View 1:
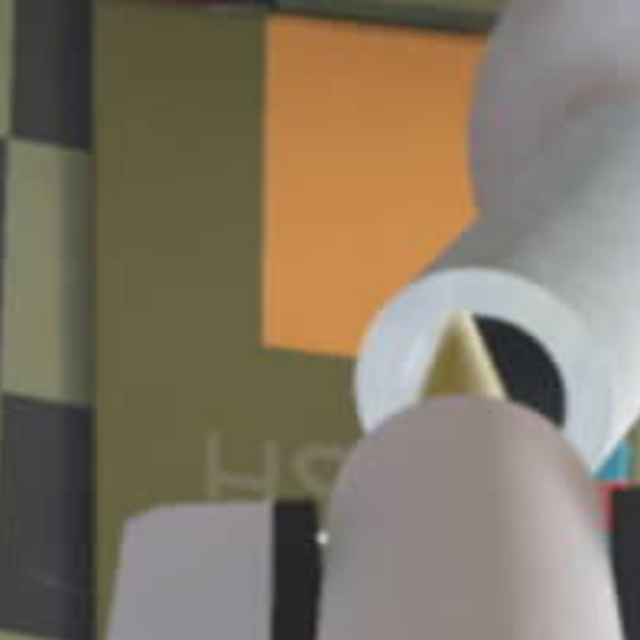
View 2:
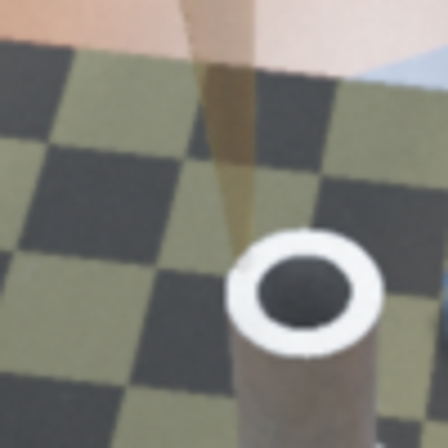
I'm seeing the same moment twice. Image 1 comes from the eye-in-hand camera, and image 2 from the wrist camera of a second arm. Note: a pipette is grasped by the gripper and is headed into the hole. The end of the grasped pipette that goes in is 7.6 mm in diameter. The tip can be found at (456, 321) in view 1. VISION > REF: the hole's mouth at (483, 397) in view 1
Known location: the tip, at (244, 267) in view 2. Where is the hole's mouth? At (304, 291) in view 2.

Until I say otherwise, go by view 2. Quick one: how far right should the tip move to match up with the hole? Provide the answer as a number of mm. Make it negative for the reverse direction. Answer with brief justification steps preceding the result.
Tip at (244, 267), hole at (304, 291)
Gap along the axis ≈ 3.9 mm
Pushed straight in, it lands at (246, 292)
Its miss has a component of 58.4 px left
Scale that way ≈ 10.53 px/mm
Offset = 58.4 / 10.53 = 5.5 mm
So: +5.5
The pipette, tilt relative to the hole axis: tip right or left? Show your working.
Tip at (244, 267)
20 mm back along its center line: (225, 84)
If it were straight, that would be at (236, 128)
The difference has a component of 10.2 px left
At about 11.55 px/mm, that's 10.2 / 11.55 = 0.9 mm
Its rear end leans asin(0.9 / 20) = 3° that way, so its tip points right
So: Right
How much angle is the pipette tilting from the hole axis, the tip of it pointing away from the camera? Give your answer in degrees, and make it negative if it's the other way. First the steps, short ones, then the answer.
If it were straight, the pipette would be seen about 37° from end-on
It's seen about 55° from end-on
Its rear end leans 55 - 37 = 18° farther from the camera, so its tip points closer to the camera
So: -18
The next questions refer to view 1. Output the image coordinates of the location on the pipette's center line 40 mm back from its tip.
(465, 539)
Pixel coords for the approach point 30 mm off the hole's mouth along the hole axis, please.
(306, 595)
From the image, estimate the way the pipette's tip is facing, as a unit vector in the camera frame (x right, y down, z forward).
[-0.06, -0.29, 0.95]
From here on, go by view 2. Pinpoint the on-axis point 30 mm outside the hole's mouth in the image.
(300, 80)
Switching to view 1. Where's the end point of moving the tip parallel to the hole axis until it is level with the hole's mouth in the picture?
(477, 299)
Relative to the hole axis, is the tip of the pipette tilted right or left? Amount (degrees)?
Left, 17°
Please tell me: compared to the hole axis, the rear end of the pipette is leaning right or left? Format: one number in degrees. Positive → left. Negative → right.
-17
